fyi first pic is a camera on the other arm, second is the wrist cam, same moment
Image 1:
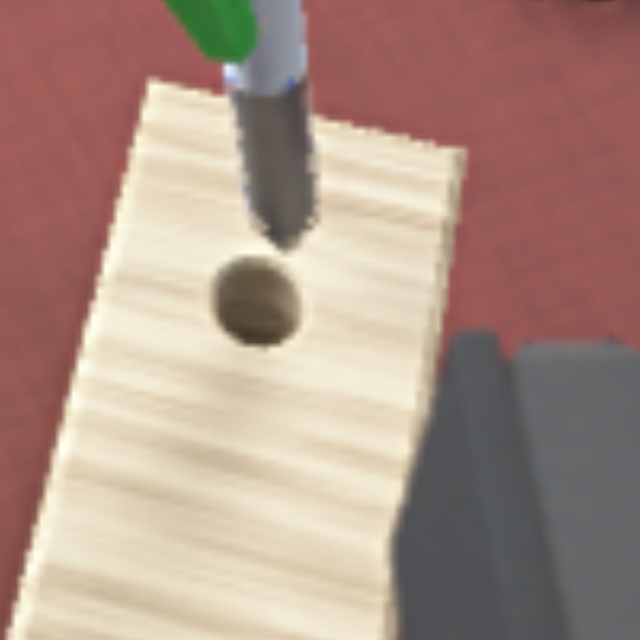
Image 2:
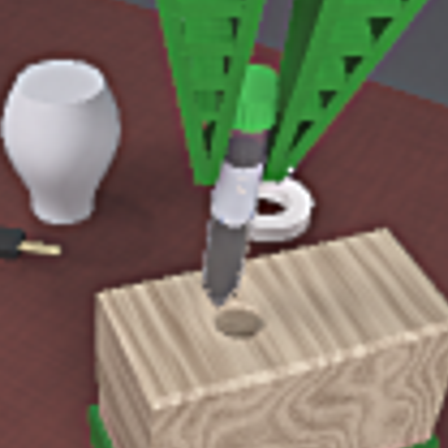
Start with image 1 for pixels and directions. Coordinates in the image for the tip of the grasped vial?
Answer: (287, 246)
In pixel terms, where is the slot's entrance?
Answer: (259, 302)
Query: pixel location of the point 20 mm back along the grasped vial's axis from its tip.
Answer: (274, 143)
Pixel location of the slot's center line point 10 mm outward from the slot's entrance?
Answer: (270, 262)
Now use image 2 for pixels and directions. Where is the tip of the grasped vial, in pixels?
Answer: (217, 303)
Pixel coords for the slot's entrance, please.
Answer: (238, 320)
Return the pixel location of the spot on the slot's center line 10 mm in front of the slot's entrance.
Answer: (242, 288)
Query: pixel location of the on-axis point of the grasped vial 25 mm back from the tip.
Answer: (228, 237)
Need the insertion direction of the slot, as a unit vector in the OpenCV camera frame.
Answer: [-0.01, 0.84, 0.55]
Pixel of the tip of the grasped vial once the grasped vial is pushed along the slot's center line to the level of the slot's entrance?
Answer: (215, 320)
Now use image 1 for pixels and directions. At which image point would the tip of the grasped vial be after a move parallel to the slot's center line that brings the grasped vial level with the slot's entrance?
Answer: (282, 267)
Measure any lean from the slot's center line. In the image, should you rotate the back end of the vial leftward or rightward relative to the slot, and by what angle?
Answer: Rightward, 12.5°
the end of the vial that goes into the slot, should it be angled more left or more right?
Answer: left
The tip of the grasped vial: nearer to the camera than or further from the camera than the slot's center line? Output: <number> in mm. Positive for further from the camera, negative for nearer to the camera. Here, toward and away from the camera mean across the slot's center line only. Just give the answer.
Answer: 5.3
